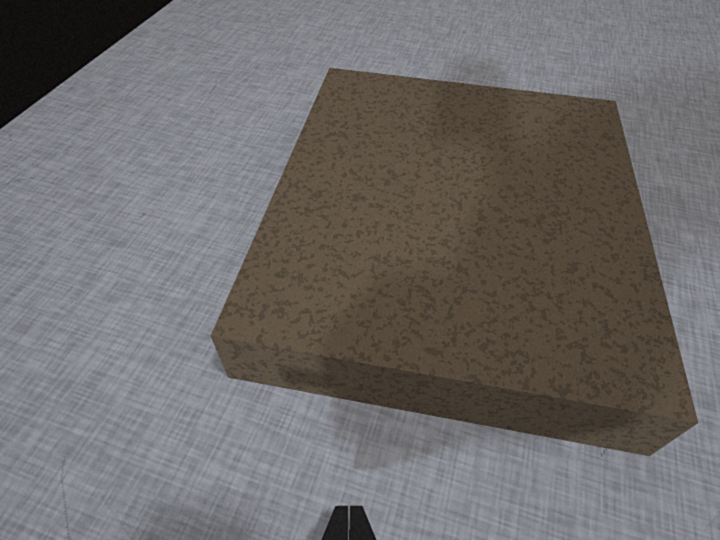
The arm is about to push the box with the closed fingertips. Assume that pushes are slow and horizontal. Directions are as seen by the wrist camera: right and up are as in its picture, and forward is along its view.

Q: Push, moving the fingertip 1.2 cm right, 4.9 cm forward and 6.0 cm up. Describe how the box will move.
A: It slides, and turns clockwise by about 5° (seen from above).

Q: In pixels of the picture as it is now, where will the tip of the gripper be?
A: (383, 284)

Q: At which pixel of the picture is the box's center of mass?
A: (452, 217)

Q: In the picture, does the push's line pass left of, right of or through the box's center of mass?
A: Left of it

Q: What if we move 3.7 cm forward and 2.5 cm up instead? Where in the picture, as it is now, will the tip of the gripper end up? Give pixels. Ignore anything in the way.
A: (351, 386)

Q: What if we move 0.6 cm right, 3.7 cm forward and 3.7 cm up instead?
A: (369, 351)

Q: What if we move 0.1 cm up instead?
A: (348, 508)

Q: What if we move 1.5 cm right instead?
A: (403, 513)
